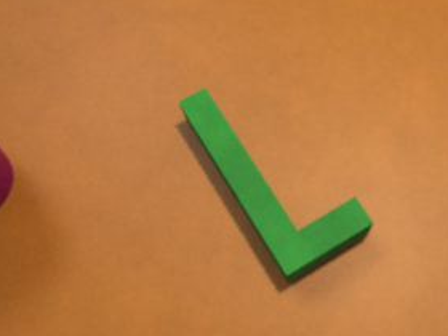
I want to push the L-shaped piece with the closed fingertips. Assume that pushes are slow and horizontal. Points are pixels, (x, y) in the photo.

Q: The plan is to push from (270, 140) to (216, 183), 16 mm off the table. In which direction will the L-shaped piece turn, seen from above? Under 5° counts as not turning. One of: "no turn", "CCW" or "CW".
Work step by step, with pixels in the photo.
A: In the photo, it goes mostly left.
The center of mass is at (266, 195).
The push's line passes above the center of mass.
Pushing left, above the center of mass, turns it counterclockwise.
Answer: CCW
